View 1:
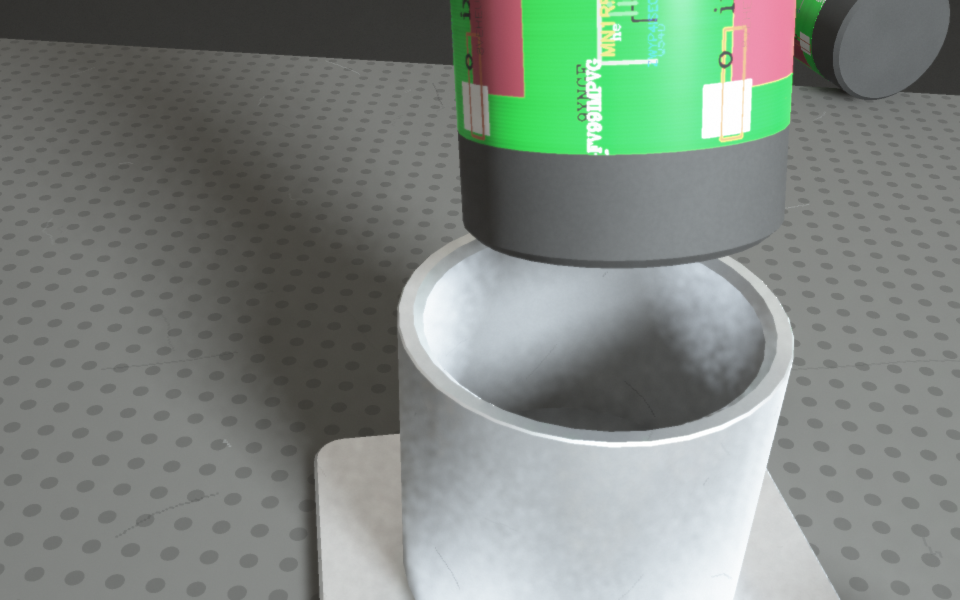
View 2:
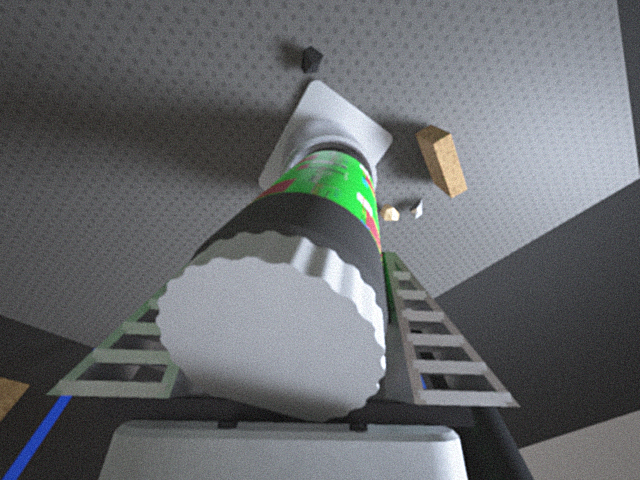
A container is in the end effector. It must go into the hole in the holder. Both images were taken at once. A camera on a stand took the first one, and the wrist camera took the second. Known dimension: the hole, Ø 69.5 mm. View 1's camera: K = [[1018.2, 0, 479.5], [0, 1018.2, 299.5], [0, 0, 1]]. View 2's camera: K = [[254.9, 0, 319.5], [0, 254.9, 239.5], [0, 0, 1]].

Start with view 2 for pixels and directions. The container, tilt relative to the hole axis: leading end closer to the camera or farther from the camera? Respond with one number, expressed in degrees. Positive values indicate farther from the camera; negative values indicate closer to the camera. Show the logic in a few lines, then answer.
Leading end at (331, 189)
50 mm back along its center line: (322, 214)
If it were straight, that would be at (342, 223)
The difference has a component of 13.2 px closer to the camera
At about 1.47 px/mm, that's 13.2 / 1.47 = 9.0 mm
Its back end leans asin(9.0 / 50) = 10° that way, so its leading end points farther from the camera
So: 10
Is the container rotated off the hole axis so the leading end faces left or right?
right
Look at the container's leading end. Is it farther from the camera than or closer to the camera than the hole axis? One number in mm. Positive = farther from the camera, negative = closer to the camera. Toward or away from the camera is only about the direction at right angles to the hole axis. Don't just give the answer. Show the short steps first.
View 2: leading end at (331, 189), hole at (328, 186)
View 1: leading end at (620, 223), hole at (593, 311)
Let g be the gap along the axis, d the offset away from view 2's camera, and s the offset to the right in view 2
s ≈ 1.7 mm
In view 2 it looks 3.2 mm out along the axis: 0.4 g + 0.92 d - 0.01 s = 3.2
In view 1 it looks 17.8 mm out along the axis: 0.82 g - 0.52 d - 0.22 s = 17.8
Solving: g = 19.1 mm, d = -4.8 mm
So: -4.8
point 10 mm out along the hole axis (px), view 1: (597, 270)
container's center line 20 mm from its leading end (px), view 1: (619, 121)
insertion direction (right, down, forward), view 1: [-0.03, 0.83, 0.56]
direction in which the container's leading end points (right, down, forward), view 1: [0.05, 0.94, 0.33]
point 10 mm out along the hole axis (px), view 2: (330, 191)
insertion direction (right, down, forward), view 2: [-0.08, -0.56, 0.82]
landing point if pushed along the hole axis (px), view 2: (329, 180)
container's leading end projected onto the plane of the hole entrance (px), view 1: (610, 302)
